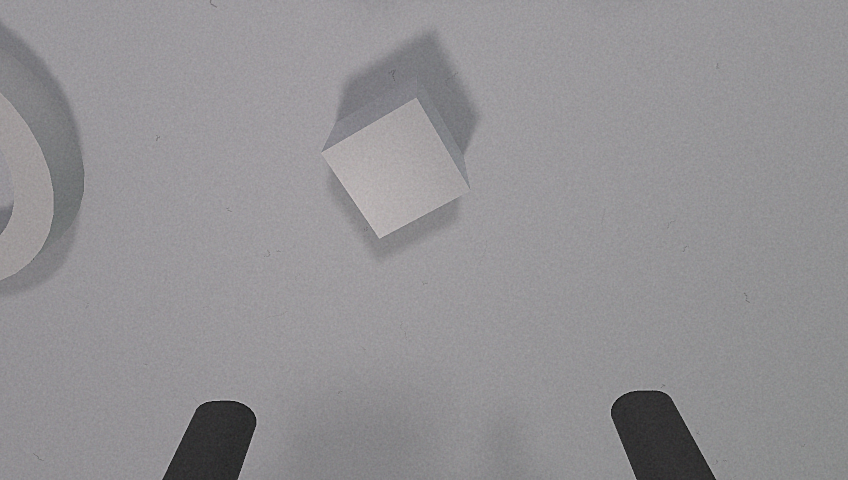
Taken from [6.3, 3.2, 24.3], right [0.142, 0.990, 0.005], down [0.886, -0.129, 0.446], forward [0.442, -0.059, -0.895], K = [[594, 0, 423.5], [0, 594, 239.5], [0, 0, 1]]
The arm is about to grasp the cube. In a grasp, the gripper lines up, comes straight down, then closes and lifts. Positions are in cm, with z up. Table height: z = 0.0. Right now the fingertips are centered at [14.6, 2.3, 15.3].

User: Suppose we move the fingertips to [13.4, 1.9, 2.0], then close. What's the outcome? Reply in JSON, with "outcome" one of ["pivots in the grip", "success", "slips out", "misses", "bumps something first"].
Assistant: {"outcome": "success"}
